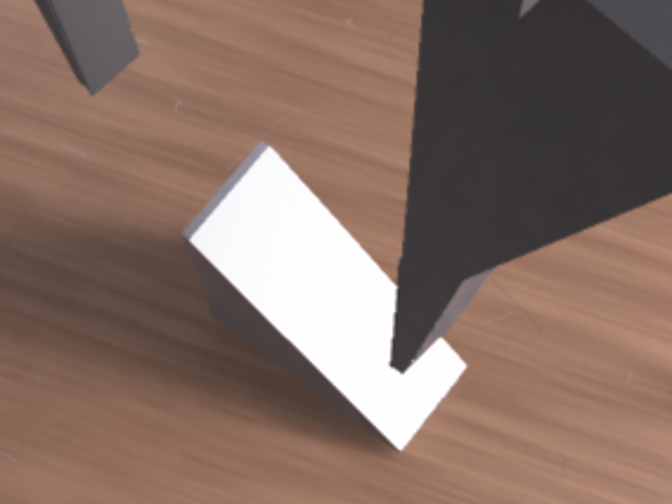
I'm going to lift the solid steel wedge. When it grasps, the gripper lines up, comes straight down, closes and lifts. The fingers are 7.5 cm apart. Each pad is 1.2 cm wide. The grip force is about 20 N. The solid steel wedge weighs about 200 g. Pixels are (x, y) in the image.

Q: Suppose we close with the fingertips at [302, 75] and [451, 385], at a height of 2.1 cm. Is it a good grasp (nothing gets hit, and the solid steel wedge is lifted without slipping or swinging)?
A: No.
